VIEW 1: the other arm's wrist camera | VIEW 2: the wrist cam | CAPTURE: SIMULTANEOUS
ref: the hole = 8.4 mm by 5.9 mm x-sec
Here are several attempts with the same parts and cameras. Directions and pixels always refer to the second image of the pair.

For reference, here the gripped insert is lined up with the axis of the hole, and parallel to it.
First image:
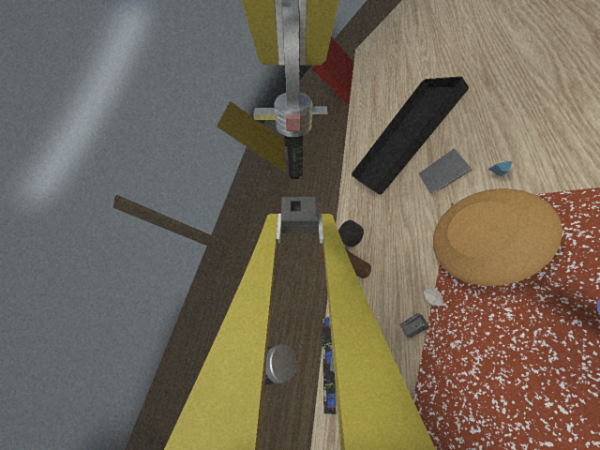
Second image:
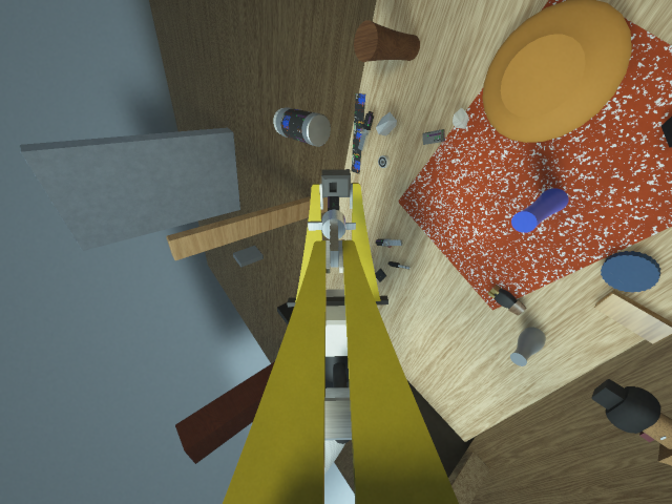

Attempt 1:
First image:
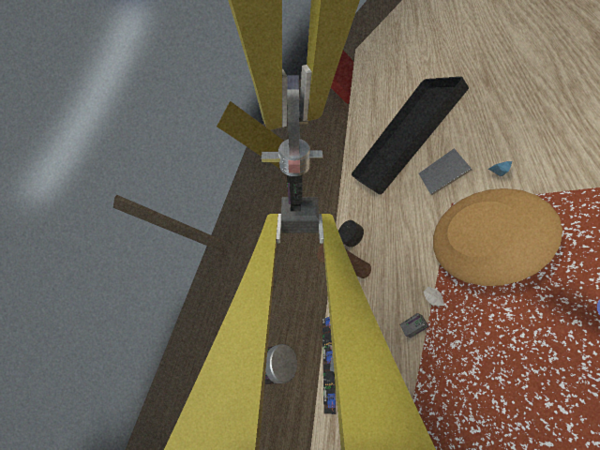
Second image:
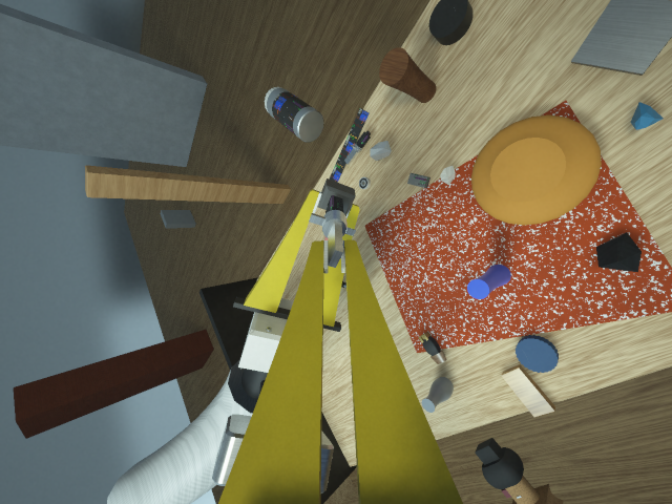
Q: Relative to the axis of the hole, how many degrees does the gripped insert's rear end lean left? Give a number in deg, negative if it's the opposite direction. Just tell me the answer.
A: 0

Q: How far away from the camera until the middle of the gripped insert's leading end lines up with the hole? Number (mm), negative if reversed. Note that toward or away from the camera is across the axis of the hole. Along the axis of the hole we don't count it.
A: 1.3

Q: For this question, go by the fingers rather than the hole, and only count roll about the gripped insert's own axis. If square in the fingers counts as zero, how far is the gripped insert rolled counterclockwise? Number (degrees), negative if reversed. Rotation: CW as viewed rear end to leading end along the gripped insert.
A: -22

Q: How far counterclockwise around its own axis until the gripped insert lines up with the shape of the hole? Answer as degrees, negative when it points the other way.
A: 0

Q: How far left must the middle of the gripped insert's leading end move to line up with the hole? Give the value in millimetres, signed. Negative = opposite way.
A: 0.5
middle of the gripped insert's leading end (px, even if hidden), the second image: [333, 201]
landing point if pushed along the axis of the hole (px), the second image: [333, 200]

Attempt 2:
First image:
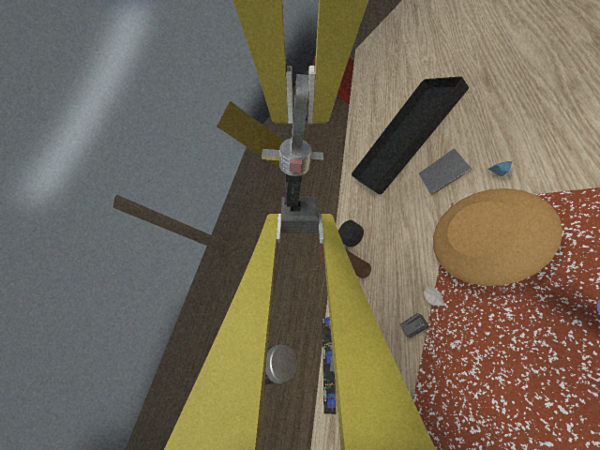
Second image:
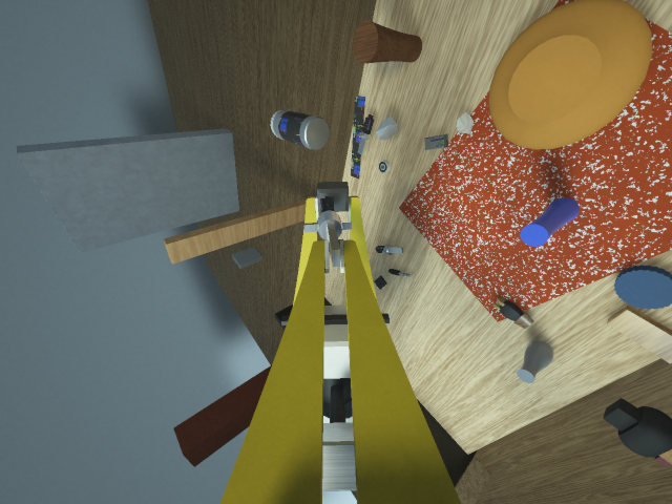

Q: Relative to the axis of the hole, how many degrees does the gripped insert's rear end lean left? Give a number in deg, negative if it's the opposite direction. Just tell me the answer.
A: -5

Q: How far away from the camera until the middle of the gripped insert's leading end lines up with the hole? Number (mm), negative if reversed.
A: -0.1

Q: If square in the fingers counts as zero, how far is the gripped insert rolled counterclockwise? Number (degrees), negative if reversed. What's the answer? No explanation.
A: 0

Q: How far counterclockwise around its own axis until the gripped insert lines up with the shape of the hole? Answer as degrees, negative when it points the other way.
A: 0

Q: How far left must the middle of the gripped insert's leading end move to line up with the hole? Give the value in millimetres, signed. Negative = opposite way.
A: -3.0
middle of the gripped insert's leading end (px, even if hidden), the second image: [325, 203]
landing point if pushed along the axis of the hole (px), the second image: [325, 201]

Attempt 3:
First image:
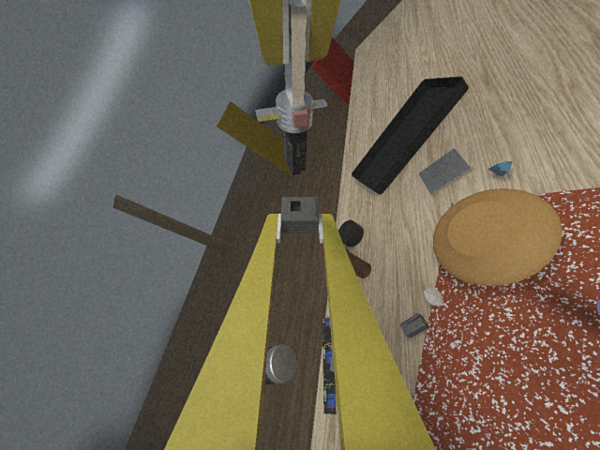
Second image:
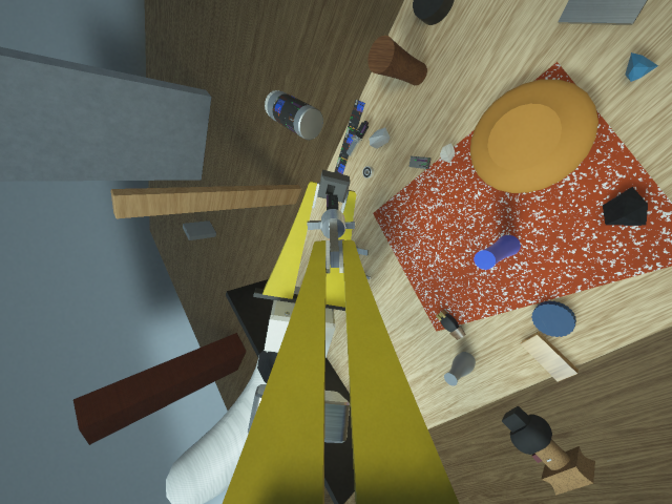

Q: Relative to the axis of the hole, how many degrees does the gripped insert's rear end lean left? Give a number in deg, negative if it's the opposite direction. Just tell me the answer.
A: 0

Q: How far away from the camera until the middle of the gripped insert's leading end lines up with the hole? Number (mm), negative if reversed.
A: 3.8

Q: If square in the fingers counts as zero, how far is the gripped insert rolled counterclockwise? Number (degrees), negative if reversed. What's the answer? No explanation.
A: 0

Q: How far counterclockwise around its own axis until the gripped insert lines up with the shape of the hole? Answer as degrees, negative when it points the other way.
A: -15

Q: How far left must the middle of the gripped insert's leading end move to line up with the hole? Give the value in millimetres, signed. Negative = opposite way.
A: 1.0
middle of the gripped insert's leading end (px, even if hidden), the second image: [332, 199]
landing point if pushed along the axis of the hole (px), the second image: [331, 185]
